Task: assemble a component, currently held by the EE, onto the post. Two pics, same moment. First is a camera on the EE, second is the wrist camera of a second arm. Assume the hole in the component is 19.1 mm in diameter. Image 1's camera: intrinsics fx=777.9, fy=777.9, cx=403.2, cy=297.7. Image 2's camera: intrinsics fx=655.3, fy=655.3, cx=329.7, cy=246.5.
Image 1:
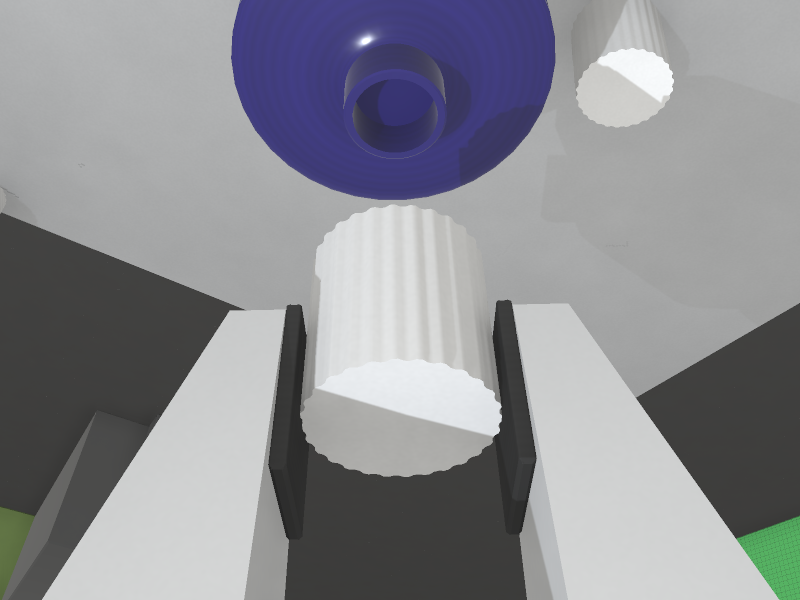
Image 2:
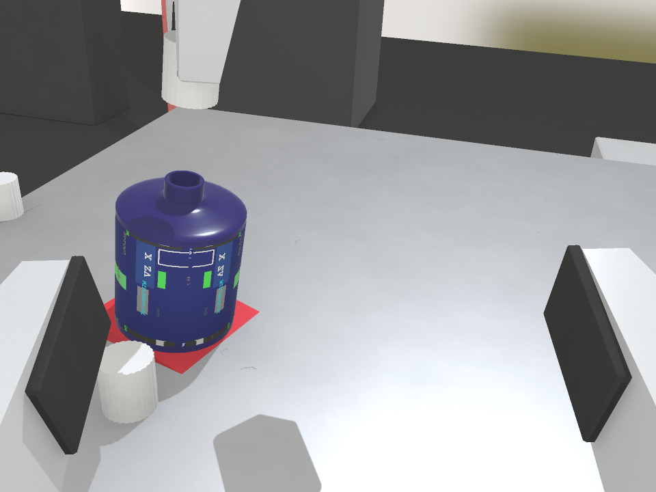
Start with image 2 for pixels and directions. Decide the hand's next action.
It's lined up and straight, so push it straight on.
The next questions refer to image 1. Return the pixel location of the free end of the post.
(395, 117)
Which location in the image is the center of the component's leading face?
(398, 270)
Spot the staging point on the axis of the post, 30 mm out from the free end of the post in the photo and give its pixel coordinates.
(397, 226)
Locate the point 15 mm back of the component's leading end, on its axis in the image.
(399, 350)
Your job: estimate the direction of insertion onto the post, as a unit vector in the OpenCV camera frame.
[-0.02, -0.71, 0.70]
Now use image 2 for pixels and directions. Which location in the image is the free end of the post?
(184, 179)
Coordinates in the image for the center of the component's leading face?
(190, 98)
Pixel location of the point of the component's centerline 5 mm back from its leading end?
(190, 87)
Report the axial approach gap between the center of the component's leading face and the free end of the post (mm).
40 mm
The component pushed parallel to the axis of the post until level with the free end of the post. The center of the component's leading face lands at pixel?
(184, 178)
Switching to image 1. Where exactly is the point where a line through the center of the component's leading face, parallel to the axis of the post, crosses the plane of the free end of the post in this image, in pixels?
(394, 117)
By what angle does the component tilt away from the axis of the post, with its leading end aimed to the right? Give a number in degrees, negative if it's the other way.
0
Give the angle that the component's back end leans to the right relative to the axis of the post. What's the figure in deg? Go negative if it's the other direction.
0
